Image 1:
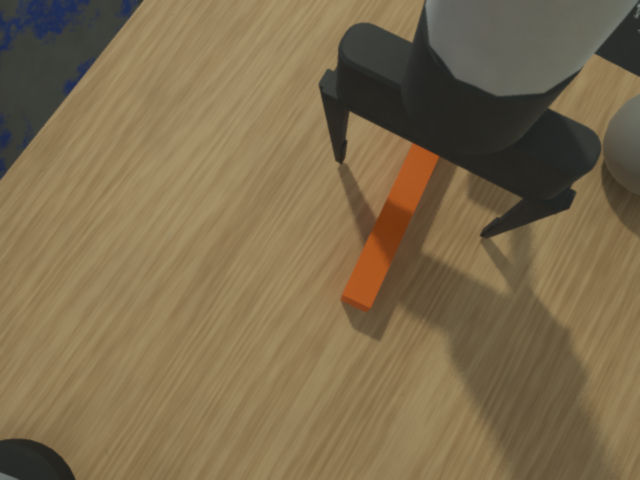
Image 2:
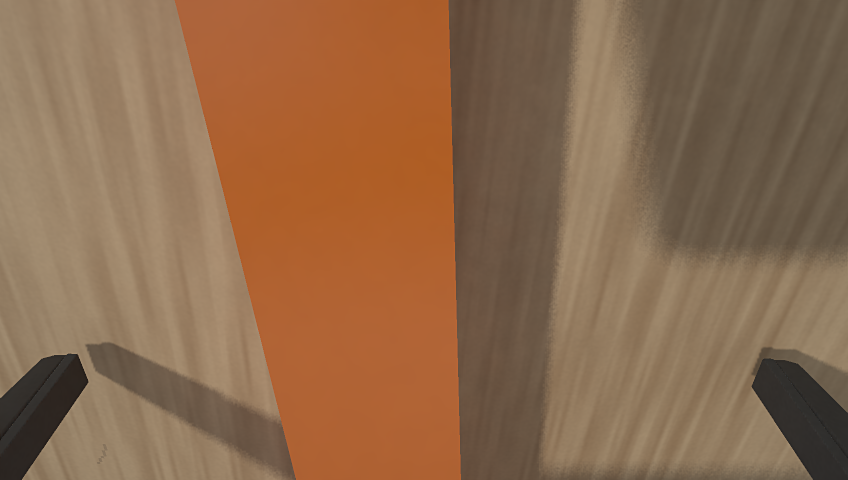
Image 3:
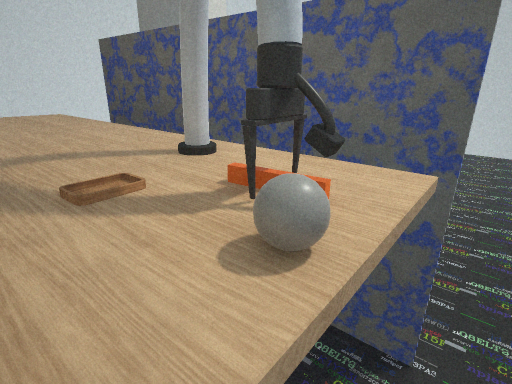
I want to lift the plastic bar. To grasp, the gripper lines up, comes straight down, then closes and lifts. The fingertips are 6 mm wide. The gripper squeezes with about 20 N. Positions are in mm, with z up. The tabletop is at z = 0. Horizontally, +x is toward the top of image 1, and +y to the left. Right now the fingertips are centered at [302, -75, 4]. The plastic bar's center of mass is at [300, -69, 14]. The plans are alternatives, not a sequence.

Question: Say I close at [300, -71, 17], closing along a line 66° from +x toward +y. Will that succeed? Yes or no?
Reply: Yes

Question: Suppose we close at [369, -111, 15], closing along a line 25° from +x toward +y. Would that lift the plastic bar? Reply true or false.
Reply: false

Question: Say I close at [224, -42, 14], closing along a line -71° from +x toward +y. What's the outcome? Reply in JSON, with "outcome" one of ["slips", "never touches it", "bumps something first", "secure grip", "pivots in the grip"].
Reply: {"outcome": "slips"}

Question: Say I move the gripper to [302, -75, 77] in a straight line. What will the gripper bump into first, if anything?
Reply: Nothing

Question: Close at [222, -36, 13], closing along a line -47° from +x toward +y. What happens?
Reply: A finger catches its edge, and pushes it aside.

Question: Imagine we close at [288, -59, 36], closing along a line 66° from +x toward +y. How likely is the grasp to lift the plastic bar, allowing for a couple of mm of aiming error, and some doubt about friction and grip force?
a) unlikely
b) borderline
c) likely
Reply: a

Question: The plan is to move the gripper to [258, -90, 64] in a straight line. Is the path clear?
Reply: Yes

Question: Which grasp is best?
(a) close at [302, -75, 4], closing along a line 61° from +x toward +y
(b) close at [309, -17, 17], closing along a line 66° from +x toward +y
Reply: (a)

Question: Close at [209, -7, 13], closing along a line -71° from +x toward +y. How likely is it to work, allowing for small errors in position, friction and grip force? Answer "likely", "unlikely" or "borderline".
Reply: unlikely

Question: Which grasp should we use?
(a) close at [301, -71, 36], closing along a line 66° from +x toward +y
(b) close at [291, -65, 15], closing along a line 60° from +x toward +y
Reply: (b)
